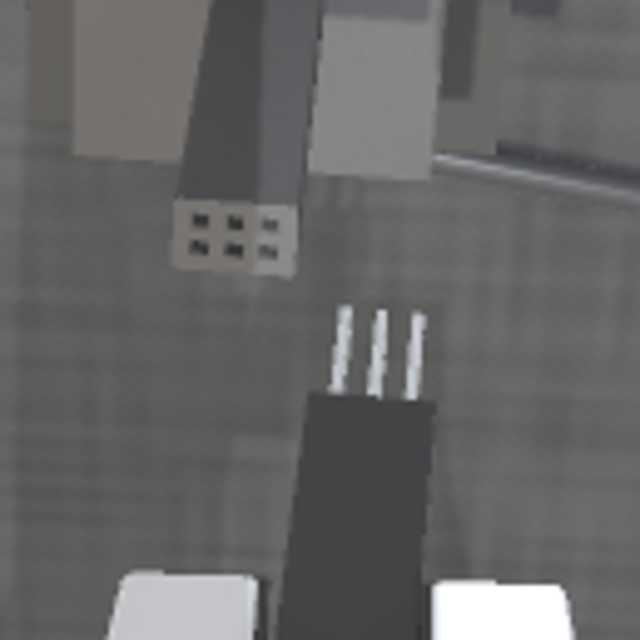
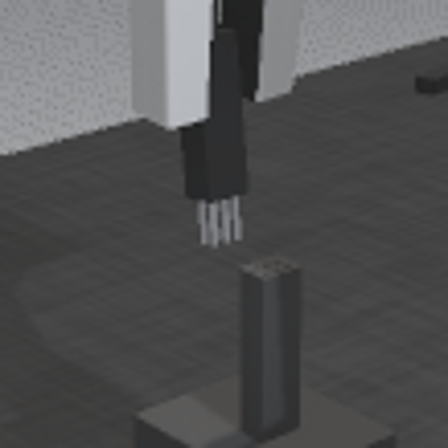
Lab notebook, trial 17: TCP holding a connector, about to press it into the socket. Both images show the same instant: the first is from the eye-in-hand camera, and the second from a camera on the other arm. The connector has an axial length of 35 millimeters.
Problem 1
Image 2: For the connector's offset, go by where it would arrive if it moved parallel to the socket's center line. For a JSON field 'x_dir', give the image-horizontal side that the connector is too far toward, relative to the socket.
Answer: left

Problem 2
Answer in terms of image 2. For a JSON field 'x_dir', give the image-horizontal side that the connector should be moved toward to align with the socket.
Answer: right

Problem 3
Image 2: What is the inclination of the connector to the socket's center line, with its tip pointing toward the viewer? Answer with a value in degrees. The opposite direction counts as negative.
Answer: 9

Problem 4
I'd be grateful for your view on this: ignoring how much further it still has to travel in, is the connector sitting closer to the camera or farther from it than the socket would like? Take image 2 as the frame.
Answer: closer

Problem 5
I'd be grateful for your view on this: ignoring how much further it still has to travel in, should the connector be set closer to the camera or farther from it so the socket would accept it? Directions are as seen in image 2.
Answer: farther

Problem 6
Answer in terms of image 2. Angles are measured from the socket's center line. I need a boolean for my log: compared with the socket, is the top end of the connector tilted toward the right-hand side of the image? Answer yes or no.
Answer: no

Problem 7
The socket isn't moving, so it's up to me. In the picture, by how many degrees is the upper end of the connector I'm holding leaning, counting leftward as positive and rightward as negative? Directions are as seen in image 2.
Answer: 5°
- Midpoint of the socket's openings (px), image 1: (234, 237)
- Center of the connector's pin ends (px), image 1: (382, 325)
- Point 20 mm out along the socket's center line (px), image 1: (204, 446)
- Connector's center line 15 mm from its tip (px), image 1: (361, 517)
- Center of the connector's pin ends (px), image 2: (221, 241)
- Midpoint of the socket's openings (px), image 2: (271, 266)
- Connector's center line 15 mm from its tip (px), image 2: (214, 154)
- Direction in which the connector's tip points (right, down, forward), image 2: [0.09, 0.96, 0.27]
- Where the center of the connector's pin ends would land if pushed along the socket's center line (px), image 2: (221, 283)
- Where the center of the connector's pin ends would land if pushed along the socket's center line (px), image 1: (386, 251)

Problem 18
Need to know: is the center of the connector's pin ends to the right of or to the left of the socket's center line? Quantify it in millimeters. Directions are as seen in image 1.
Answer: 11.1 mm right

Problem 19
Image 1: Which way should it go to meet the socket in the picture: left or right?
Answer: Left
